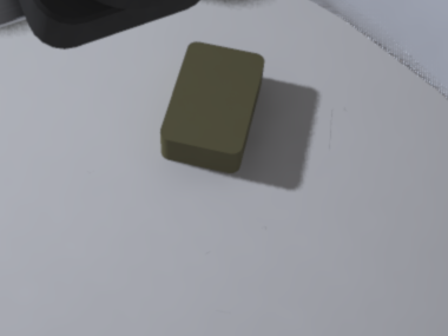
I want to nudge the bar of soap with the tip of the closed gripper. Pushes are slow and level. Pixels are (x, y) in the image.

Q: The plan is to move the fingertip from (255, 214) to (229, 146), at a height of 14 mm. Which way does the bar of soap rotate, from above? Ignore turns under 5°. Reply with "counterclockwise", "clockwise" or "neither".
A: neither
